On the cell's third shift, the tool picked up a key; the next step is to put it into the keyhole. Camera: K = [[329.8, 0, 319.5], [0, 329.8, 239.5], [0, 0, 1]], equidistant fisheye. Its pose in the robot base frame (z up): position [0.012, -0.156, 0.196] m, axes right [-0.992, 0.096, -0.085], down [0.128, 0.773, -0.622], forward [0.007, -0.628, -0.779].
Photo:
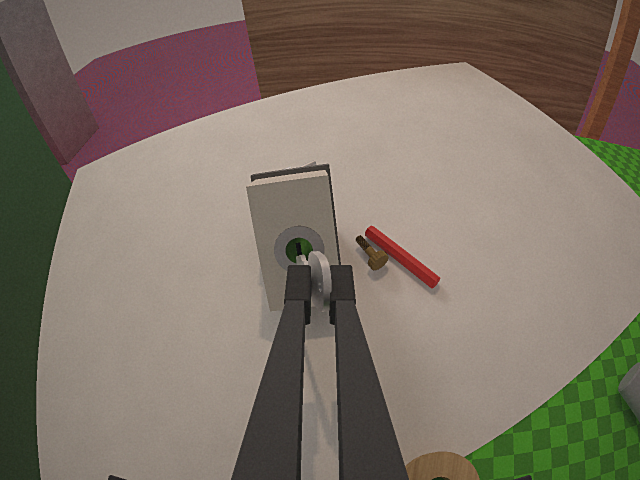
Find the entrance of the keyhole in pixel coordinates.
(299, 250)

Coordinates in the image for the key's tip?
(298, 258)

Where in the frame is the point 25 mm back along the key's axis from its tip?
(310, 271)

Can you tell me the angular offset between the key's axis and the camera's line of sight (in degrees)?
19

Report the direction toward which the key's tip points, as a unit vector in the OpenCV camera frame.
[-0.28, -0.19, 0.94]

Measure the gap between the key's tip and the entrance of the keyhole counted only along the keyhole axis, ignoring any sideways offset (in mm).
3.4

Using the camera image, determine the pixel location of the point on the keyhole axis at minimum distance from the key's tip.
(298, 252)

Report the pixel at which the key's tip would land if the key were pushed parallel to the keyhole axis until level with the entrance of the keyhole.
(298, 256)

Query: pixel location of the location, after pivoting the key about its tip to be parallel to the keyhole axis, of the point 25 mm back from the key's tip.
(296, 277)

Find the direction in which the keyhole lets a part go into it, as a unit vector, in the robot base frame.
[0.00, -0.83, -0.56]

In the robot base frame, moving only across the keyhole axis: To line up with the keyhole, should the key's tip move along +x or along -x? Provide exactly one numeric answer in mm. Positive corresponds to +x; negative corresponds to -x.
-0.8

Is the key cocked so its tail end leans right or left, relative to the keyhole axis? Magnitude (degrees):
14 deg right

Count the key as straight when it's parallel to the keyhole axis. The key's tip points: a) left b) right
a

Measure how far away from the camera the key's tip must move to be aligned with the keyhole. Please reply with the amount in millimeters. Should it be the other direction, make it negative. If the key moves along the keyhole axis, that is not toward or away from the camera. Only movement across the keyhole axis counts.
-3.2

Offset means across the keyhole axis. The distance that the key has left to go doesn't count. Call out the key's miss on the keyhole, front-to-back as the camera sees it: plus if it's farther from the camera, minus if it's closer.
+3.2 mm

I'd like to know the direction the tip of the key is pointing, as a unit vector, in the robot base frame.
[0.26, -0.76, -0.59]

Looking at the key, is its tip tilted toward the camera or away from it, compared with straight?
away

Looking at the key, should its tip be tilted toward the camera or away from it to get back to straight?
toward

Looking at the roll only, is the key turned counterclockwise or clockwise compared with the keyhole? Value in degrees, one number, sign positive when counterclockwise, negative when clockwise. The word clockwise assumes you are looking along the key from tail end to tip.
-7
